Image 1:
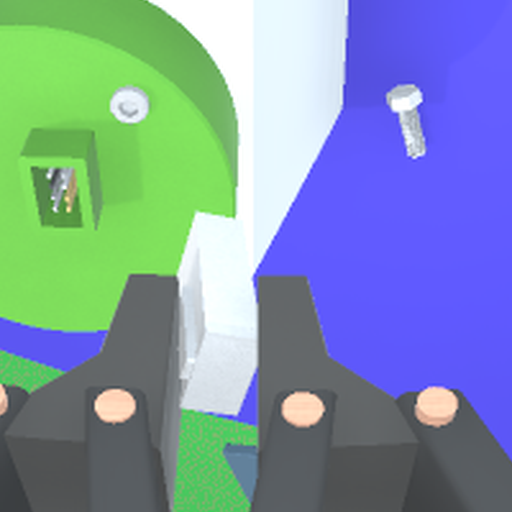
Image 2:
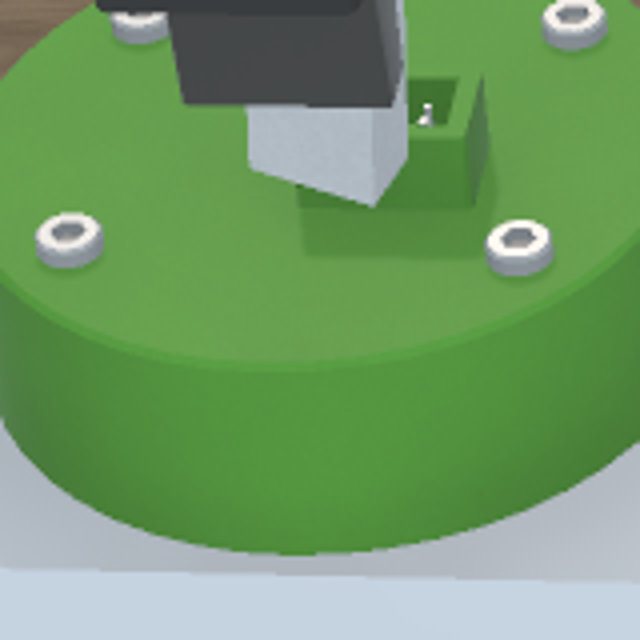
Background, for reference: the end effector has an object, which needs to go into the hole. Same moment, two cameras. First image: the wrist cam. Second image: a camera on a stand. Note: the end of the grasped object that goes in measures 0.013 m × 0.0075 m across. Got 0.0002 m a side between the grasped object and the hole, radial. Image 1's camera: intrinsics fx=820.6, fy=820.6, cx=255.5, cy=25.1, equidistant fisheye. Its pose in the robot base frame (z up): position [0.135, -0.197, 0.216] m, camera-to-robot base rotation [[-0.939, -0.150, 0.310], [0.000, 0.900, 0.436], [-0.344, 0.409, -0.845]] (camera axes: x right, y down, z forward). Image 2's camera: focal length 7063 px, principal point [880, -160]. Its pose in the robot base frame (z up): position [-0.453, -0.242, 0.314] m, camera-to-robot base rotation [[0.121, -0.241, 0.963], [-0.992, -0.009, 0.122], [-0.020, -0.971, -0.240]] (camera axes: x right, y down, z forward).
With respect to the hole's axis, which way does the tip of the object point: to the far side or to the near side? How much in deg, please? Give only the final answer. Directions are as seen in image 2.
7° to the far side
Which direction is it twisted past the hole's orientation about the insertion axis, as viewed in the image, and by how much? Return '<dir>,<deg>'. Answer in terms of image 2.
clockwise,16
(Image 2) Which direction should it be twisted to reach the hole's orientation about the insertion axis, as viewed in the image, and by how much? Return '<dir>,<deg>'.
counterclockwise,16
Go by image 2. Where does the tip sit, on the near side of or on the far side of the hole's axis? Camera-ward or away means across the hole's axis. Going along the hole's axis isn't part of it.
Near side
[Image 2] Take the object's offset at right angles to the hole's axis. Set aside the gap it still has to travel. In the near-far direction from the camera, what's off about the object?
It's too near the camera.
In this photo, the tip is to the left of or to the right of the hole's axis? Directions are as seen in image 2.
Left
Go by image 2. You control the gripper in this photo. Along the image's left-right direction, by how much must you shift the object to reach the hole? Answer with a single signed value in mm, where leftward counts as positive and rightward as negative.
-6.2 mm
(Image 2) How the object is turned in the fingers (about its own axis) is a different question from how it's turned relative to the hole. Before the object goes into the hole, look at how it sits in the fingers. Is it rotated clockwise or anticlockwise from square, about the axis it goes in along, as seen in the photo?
It's rotated clockwise from square.
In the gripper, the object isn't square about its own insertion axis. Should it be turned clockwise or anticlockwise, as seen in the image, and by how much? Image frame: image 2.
anticlockwise, 16°
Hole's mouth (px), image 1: [57, 198]
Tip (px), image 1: [209, 247]
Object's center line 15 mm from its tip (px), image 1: [214, 306]
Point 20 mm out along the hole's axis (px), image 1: [32, 275]
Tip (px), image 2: [328, 164]
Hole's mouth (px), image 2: [386, 100]
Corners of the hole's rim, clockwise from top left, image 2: [326, 76], [459, 78], [446, 125], [312, 123]
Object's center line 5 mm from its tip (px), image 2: [327, 126]
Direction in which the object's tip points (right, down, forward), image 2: [-0.03, 0.76, 0.65]
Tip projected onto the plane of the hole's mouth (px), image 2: [342, 269]
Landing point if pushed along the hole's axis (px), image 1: [212, 200]
